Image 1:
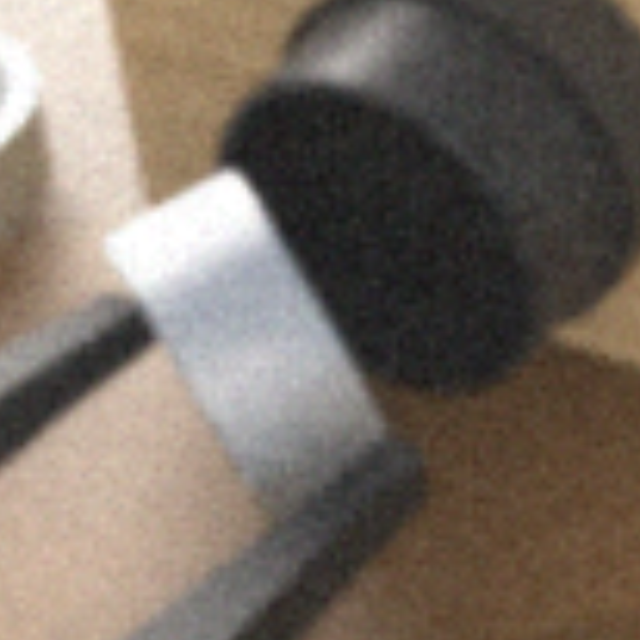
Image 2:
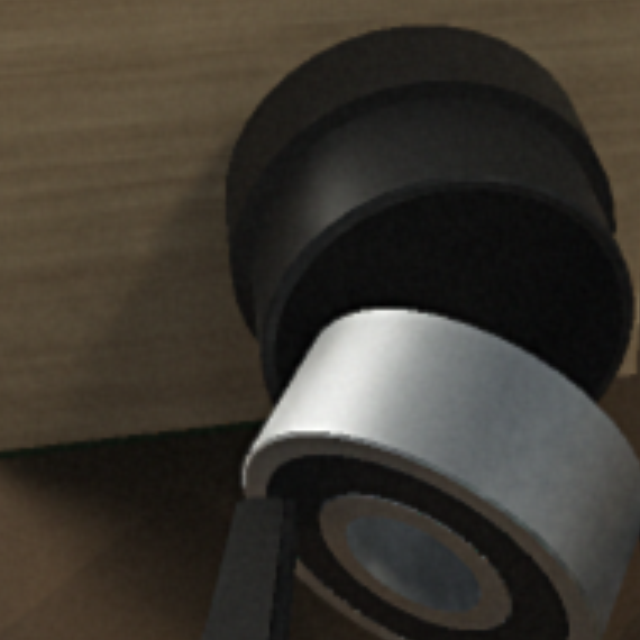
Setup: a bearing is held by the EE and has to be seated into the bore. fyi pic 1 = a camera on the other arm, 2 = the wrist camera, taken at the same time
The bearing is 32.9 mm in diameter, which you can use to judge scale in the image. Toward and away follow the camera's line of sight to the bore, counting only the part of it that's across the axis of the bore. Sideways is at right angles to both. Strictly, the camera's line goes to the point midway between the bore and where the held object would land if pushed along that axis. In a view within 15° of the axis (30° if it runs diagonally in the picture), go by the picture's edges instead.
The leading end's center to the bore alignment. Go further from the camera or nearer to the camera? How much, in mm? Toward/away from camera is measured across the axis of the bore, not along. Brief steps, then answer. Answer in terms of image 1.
Image 1: leading end at (318, 329), bore at (373, 244)
Image 2: leading end at (472, 437), bore at (451, 339)
Let g be the gap along the axis, d the offset away from image 1's camera, and s the offset to the right in image 1
s ≈ 1.7 mm
In image 1 it looks 9.2 mm out along the axis: 0.78 g + 0.63 d = 9.2
In image 2 it looks -0.6 mm across the axis (right is positive): -0.77 d + 0.64 s = -0.6
Solving: g = 10.0 mm, d = 2.2 mm
So: 2.2 mm nearer
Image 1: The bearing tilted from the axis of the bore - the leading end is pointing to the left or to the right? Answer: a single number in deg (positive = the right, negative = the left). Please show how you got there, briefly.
Leading end at (318, 329)
10 mm back along its center line: (222, 383)
If it were straight, that would be at (257, 394)
The difference has a component of 32.4 px to the left
At about 11.12 px/mm, that's 32.4 / 11.12 = 2.9 mm
Its tail end leans asin(2.9 / 10) = 17° that way, so its leading end points to the right
So: +17
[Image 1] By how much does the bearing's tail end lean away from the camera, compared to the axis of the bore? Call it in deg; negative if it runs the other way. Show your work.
If it were straight, the bearing would be seen about 53° from end-on
It's seen about 87° from end-on
Its tail end leans 87 - 53 = 34° further from the camera, so its leading end points nearer to the camera
So: +34
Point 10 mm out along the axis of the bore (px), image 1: (315, 306)
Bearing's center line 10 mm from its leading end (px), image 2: (426, 535)
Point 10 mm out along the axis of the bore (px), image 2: (472, 413)
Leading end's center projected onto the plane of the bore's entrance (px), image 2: (451, 362)
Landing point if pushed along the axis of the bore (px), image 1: (376, 267)
